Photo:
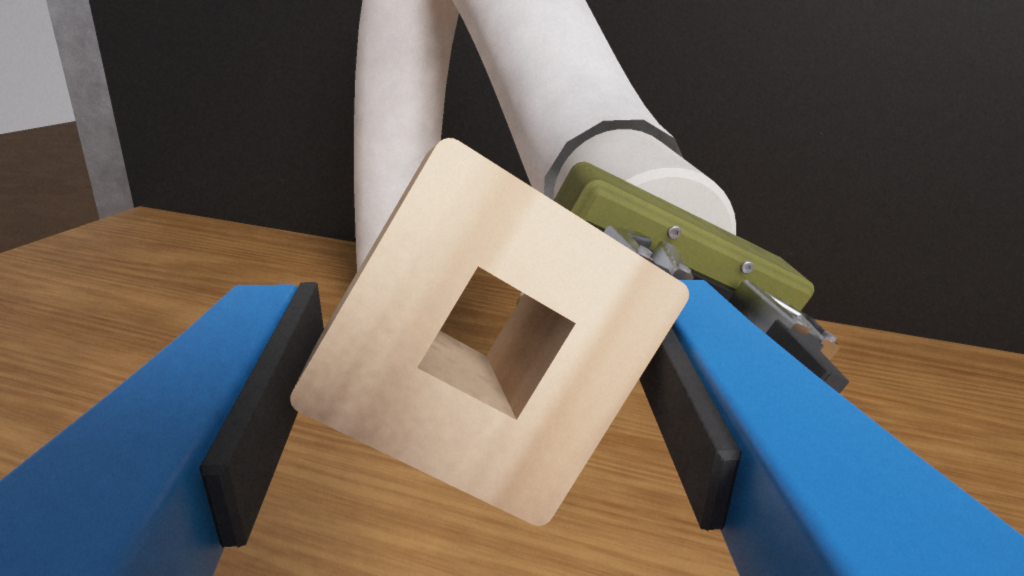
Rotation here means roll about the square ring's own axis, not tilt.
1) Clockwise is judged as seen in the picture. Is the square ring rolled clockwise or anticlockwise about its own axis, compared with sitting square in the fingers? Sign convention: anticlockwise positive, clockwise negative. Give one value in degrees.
-32

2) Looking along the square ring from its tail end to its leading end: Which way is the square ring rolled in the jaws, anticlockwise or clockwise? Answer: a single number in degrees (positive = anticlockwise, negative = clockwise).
-32

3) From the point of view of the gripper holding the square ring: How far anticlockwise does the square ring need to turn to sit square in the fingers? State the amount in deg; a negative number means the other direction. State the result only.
32

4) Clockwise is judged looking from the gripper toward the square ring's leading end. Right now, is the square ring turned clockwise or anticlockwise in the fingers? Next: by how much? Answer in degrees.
clockwise, 32°
